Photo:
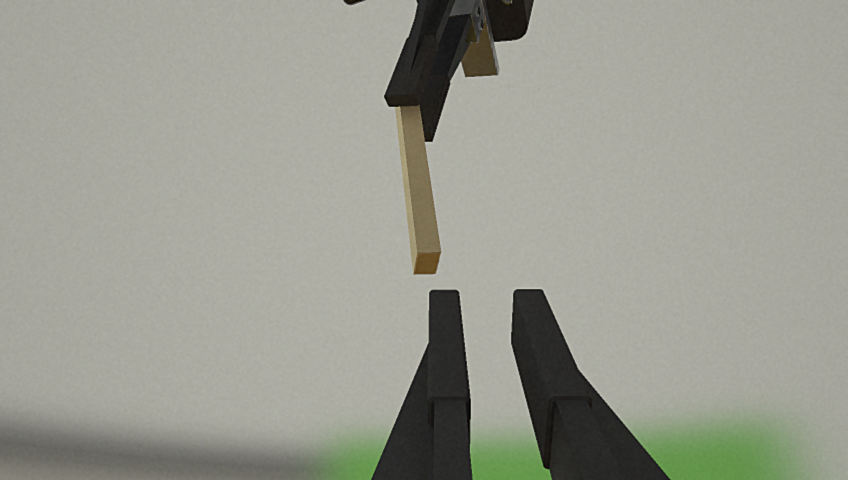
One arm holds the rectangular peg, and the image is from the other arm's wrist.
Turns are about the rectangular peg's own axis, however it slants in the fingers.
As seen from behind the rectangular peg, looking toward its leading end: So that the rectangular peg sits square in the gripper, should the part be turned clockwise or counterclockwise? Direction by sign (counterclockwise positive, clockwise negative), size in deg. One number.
-23.2
